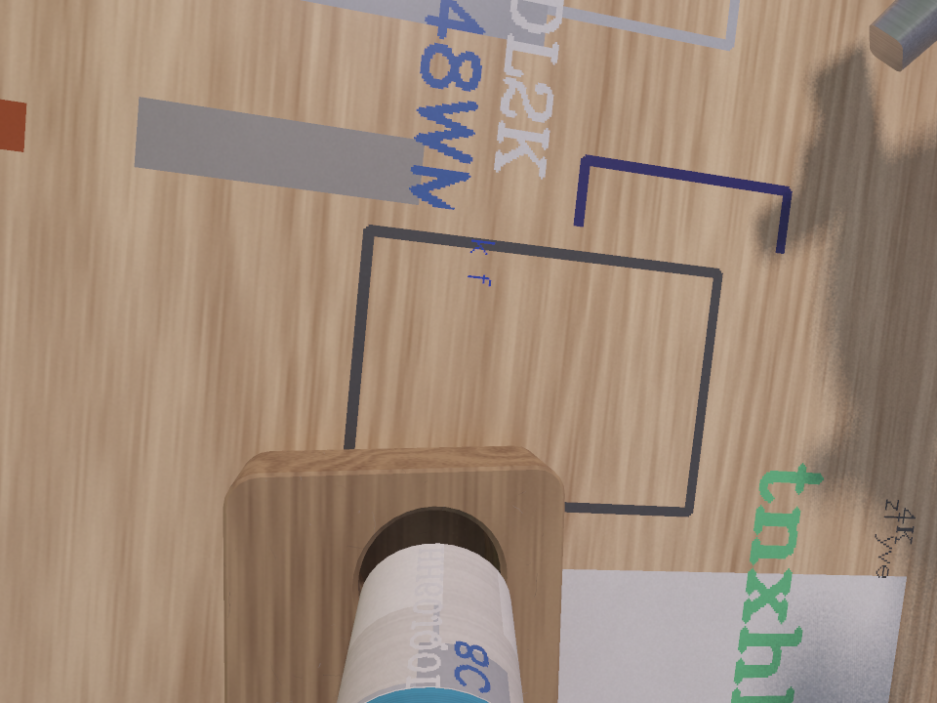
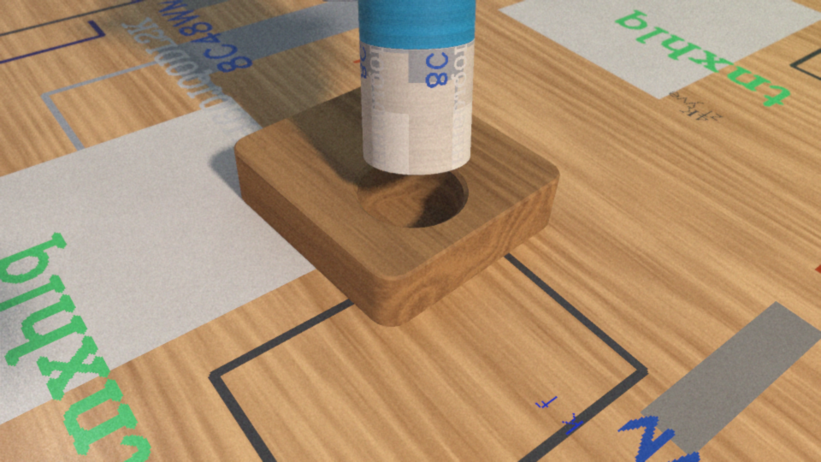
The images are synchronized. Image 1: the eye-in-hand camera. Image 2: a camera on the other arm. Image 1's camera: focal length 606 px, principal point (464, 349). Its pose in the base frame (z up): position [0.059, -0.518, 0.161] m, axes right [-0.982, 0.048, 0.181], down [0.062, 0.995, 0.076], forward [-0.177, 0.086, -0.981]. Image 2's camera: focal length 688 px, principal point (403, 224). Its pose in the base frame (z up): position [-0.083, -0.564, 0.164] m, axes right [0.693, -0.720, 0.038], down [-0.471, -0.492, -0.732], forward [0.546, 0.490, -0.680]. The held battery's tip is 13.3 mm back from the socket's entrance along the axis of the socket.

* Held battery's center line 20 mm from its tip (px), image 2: (416, 92)
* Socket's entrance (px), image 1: (431, 582)
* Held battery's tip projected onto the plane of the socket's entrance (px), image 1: (427, 579)

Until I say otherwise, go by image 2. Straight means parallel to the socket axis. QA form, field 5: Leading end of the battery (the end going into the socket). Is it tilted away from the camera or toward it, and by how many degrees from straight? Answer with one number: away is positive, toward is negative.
-16°
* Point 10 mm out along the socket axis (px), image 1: (437, 603)
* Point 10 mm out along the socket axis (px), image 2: (412, 163)
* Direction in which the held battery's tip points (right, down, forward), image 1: [-0.01, -0.31, 0.95]

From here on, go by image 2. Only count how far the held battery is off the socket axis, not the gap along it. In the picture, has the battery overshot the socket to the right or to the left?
It has overshot to the right.

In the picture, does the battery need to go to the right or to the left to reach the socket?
It needs to go to the left.
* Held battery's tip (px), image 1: (435, 606)
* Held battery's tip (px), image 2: (416, 155)
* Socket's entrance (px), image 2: (410, 188)
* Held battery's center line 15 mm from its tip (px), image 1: (432, 662)

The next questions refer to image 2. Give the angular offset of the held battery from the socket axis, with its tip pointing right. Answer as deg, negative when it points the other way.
+3

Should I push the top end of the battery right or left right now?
Right
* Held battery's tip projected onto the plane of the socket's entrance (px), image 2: (414, 188)

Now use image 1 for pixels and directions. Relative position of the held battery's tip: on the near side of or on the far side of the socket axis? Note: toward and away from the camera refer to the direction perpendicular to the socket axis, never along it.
Near side
